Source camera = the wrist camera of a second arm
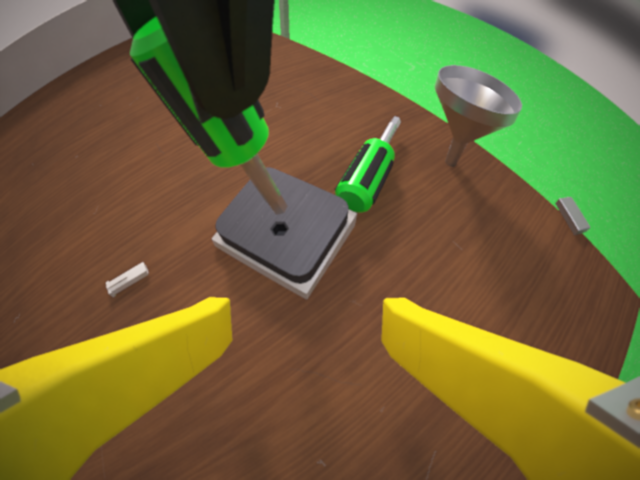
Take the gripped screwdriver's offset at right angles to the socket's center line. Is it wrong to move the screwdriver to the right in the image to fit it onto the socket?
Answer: Yes
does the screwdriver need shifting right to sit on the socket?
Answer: no
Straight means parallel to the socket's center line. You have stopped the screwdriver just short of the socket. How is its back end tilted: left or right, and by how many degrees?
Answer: Left, 12°
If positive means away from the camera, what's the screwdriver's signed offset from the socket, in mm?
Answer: -2.5 mm
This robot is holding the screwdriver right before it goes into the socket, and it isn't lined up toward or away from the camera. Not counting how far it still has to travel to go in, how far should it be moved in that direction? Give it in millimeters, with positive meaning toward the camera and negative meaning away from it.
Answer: -2.5 mm
